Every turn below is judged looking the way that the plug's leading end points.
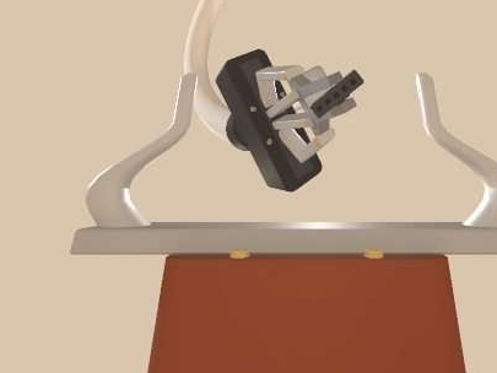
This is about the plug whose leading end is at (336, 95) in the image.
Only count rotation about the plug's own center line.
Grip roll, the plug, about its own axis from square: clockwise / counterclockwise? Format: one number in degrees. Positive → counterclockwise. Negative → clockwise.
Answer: -13

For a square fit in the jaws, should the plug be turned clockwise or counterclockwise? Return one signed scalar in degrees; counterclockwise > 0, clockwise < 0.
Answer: 13
